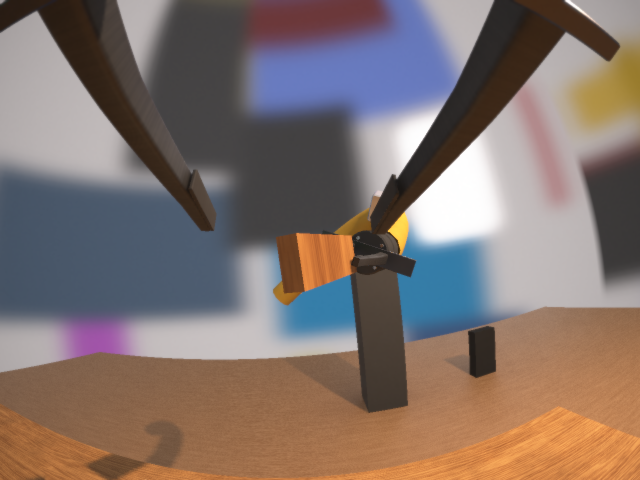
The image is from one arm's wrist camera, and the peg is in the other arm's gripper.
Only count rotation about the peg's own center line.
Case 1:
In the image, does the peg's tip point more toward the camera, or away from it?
toward
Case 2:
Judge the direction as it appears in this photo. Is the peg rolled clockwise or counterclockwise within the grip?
counterclockwise
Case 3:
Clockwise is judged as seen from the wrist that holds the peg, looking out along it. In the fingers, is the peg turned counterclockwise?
no
